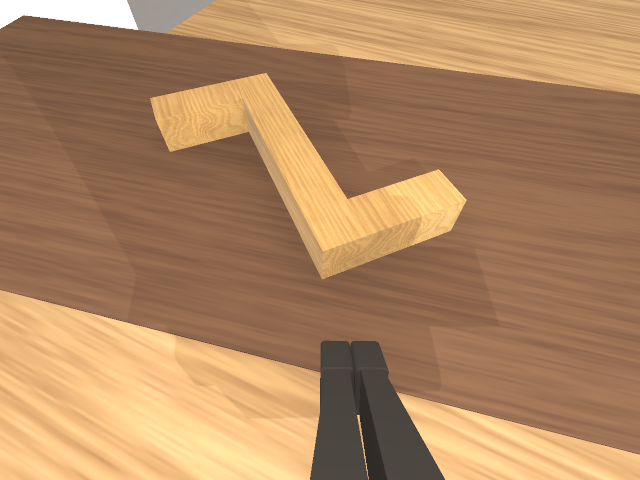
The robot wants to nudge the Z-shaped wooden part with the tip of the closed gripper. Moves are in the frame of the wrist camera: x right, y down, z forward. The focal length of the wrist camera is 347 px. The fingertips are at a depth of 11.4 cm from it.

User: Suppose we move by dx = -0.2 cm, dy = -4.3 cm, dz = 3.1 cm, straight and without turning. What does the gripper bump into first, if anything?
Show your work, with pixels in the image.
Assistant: Path of the gripper's tip: (349, 361) to (338, 231)
Height above the table: 0.9 cm to 0.9 cm
After 3.1 cm, a finger hits the Z-shaped wooden part at (322, 260).
Answer: The Z-shaped wooden part

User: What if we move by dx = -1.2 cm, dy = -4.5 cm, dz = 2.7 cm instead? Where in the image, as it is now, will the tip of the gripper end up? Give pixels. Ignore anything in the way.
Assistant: (313, 227)

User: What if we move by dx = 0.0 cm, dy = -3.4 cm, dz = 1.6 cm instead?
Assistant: (345, 255)
